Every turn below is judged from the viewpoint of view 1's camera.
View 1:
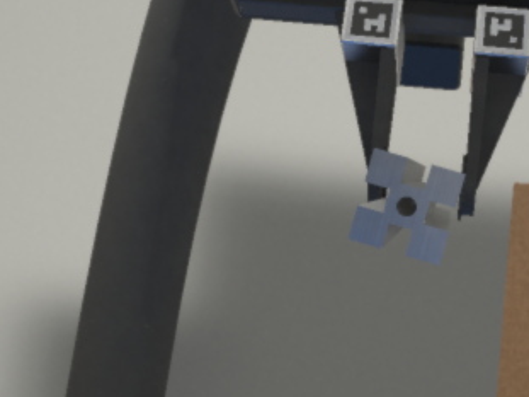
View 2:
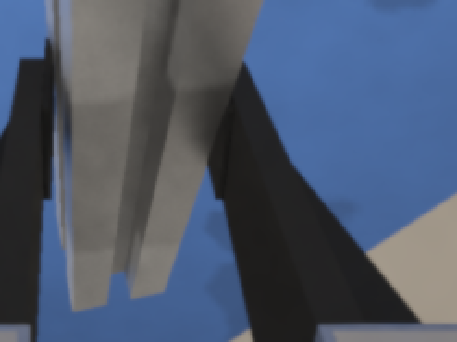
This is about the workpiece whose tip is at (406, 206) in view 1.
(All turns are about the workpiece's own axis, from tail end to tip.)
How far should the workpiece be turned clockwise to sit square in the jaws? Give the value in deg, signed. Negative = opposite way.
-11
